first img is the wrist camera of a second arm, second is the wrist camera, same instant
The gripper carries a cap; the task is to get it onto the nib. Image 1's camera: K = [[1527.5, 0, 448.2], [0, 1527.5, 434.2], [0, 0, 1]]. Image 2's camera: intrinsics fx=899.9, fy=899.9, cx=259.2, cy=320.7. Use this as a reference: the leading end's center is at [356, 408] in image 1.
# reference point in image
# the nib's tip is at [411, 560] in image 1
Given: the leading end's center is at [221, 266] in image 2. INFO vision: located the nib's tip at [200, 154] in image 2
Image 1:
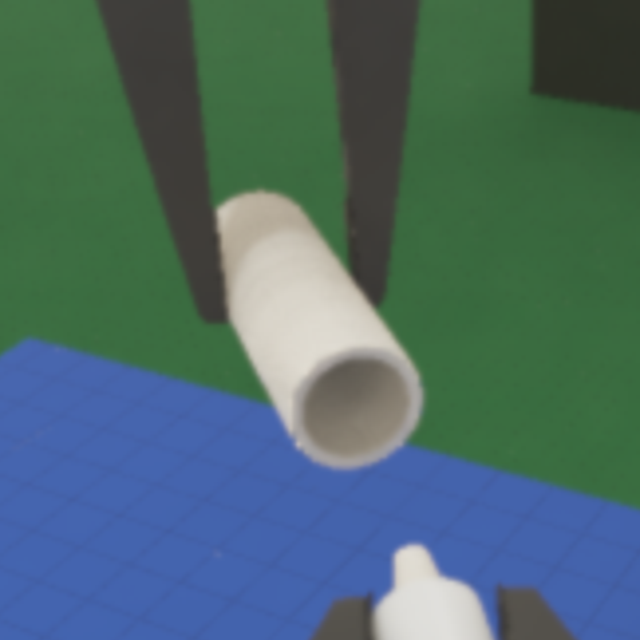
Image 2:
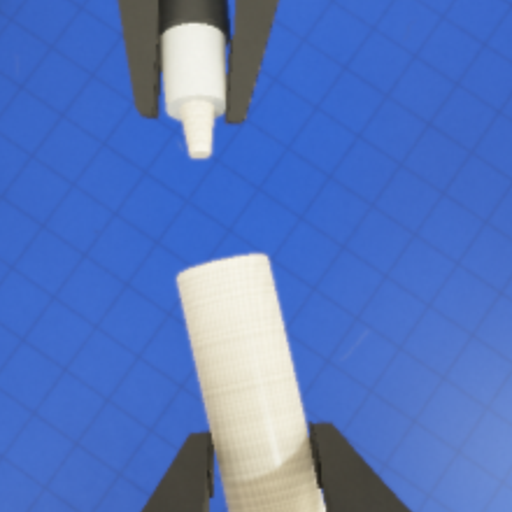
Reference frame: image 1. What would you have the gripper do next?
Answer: Swing the cap's rear end 9° to the right and 6° nearer to the camera, pivoting on its leading end. Move the cap 2.0 mm to the right and 4.5 mm further from the camera. Then push it straight on.
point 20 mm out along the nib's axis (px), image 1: [384, 452]
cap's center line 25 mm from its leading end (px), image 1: [306, 325]
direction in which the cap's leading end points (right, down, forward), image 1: [0.33, 0.47, -0.82]
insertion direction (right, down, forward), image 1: [0.19, 0.60, -0.78]
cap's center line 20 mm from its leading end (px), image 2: [245, 371]
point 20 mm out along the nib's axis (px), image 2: [206, 252]
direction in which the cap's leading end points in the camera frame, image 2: [-0.22, -0.97, 0.07]
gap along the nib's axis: 24.2 mm
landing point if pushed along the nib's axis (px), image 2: [213, 145]
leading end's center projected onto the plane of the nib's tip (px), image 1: [386, 536]
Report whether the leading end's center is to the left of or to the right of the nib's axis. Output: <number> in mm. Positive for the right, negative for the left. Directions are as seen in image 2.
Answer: 2.6
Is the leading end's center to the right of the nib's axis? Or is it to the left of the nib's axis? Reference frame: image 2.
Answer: right
